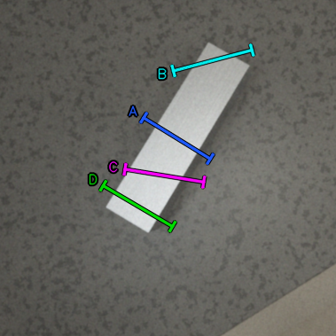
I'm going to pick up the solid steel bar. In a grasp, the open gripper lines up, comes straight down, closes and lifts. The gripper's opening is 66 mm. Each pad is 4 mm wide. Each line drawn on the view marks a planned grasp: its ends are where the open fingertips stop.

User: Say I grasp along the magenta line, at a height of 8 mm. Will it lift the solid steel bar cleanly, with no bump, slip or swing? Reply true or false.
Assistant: false
